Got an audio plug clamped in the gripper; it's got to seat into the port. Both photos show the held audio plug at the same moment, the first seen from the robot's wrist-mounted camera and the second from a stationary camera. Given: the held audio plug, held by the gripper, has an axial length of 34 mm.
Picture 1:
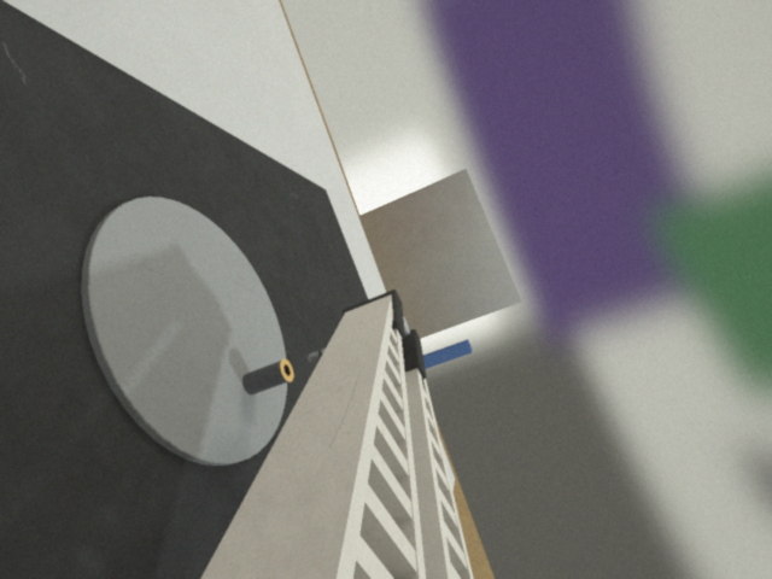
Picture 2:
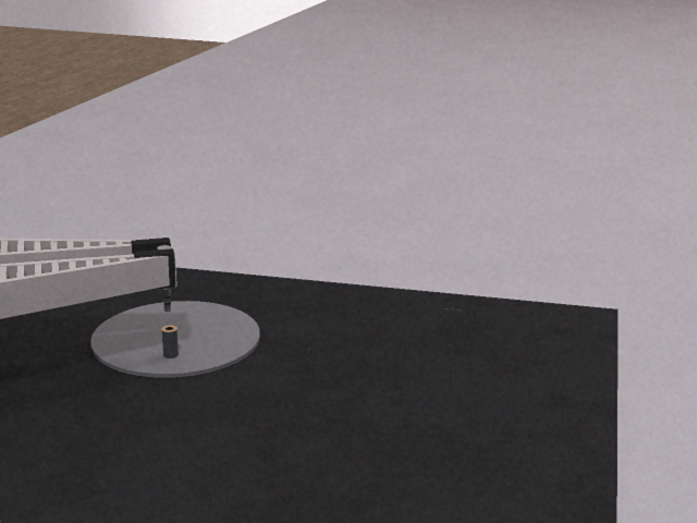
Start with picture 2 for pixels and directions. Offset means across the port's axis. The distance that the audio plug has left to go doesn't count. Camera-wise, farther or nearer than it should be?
Farther
